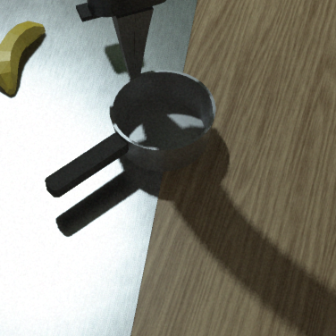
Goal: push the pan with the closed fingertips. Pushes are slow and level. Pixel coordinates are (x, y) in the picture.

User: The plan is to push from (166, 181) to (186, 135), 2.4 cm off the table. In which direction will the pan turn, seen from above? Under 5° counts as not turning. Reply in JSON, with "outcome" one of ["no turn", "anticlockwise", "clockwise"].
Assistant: {"outcome": "anticlockwise"}
